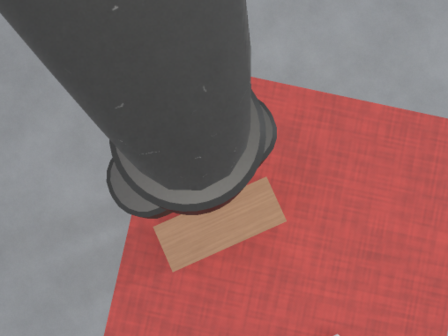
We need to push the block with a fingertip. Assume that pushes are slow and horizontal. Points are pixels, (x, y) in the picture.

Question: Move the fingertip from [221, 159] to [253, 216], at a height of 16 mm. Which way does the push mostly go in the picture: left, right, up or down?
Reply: down

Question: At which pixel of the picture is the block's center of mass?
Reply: [219, 224]

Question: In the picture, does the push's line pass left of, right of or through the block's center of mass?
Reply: Right of it

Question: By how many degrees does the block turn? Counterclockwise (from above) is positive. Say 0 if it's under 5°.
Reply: -33
